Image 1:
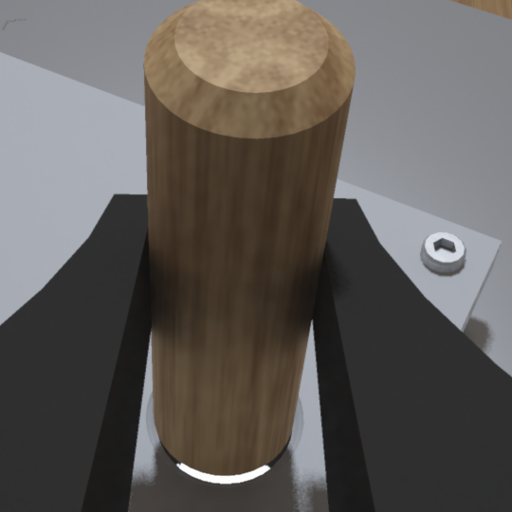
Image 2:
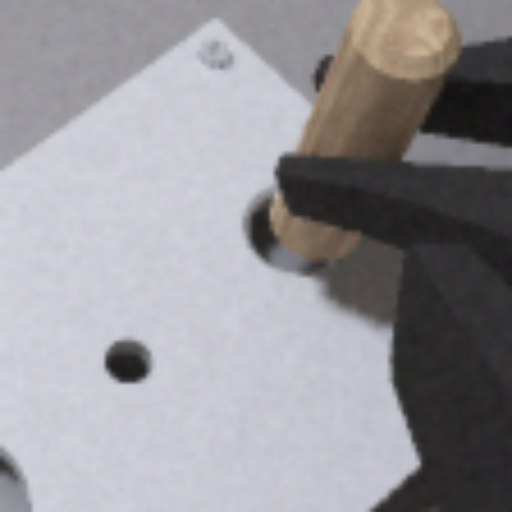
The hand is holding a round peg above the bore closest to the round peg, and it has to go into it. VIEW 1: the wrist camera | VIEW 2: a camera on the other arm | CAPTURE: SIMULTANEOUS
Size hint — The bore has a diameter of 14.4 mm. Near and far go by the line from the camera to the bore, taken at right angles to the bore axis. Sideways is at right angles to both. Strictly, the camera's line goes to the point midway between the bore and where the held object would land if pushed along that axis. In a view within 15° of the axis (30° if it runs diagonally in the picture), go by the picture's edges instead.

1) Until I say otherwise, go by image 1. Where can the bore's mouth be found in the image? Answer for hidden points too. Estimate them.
(224, 415)
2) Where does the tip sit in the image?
(223, 421)
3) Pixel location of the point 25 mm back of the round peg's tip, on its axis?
(234, 274)
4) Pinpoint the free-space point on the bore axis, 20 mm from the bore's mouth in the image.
(228, 300)
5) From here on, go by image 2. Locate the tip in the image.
(312, 226)
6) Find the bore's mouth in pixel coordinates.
(295, 228)
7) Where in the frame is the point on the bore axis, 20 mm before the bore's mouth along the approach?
(322, 160)
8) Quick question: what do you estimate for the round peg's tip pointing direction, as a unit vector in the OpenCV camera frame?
[-0.06, 0.46, 0.88]
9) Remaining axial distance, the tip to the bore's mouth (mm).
2.7 mm
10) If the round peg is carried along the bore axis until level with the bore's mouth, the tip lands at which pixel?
(309, 235)
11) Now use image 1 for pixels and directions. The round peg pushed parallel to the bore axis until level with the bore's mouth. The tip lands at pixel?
(222, 434)
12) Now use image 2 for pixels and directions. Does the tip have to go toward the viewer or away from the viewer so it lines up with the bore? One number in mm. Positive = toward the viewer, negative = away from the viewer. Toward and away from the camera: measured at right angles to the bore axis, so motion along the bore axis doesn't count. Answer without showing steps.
-0.2
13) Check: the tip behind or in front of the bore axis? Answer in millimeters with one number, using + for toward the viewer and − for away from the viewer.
0.2
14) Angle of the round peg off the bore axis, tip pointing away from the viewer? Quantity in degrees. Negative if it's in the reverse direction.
-1
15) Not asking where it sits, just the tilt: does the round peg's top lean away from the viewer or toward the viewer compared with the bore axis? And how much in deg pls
1° away
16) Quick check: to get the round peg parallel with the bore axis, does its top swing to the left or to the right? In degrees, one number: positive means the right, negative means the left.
-2
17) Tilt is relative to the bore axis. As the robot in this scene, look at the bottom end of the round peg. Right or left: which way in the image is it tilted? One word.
left
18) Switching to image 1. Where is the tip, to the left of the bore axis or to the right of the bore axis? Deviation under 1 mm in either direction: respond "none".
none
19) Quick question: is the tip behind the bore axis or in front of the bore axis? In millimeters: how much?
2.3 mm in front
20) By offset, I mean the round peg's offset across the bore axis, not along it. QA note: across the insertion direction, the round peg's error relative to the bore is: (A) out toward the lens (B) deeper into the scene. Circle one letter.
A
